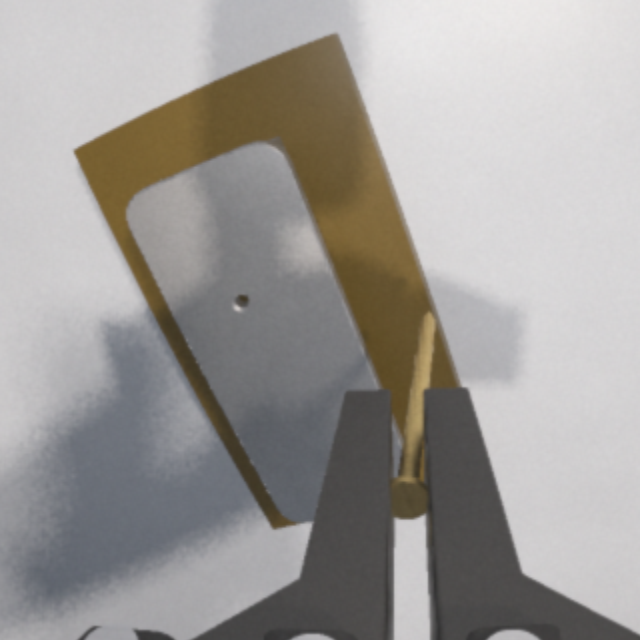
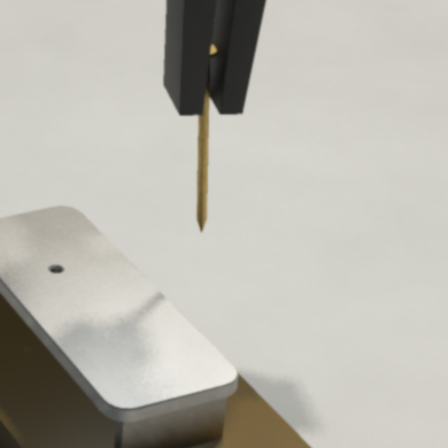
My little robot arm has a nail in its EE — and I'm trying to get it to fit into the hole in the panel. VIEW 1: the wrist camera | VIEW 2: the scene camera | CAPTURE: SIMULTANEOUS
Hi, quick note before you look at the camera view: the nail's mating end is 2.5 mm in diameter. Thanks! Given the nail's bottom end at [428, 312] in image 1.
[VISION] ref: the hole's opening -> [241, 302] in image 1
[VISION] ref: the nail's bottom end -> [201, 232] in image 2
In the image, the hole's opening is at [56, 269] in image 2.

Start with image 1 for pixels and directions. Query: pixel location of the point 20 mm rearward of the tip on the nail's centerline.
[422, 369]
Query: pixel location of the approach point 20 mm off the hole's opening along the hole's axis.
[214, 351]
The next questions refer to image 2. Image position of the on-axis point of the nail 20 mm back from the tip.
[202, 160]
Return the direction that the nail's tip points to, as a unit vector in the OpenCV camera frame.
[0.06, 0.87, 0.49]
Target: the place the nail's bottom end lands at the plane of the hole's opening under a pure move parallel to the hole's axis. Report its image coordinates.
[198, 260]
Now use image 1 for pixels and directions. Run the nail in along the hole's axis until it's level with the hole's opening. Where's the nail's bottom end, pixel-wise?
[427, 294]
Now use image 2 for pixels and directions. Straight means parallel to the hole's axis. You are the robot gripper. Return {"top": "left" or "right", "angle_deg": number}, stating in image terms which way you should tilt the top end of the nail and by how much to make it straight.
{"top": "right", "angle_deg": 4}
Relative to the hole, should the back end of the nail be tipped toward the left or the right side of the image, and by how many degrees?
Toward the right side, 4 degrees
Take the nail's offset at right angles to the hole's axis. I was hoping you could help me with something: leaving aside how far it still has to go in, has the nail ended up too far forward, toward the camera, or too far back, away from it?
back
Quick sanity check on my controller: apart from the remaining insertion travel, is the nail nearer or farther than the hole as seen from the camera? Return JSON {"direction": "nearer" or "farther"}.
{"direction": "farther"}
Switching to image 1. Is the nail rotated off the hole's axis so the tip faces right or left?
right
